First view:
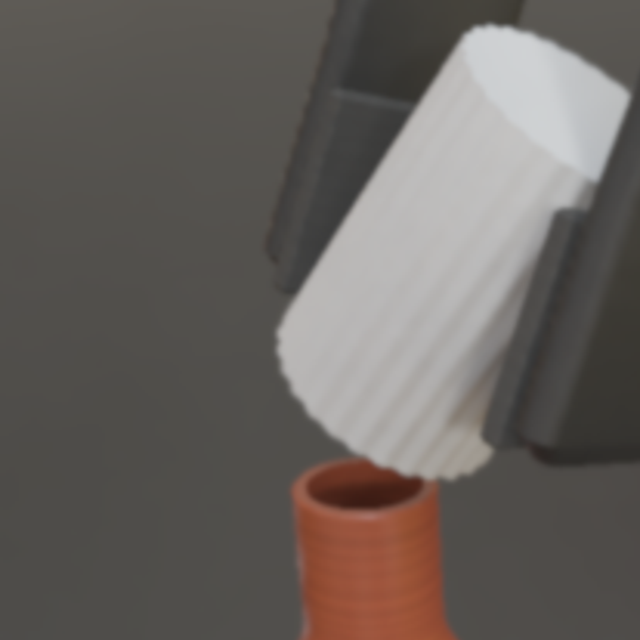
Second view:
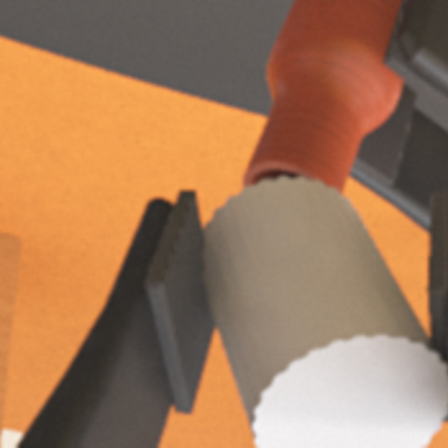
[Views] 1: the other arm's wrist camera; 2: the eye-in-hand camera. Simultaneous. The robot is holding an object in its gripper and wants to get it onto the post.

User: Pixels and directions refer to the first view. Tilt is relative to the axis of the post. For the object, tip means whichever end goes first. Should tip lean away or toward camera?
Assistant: toward

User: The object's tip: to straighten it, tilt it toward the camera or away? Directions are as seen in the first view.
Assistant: Toward, by 20°.

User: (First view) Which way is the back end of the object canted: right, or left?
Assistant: It's canted right.

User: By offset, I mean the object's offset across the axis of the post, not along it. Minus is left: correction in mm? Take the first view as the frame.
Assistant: -2 mm

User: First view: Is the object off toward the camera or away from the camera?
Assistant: toward the camera
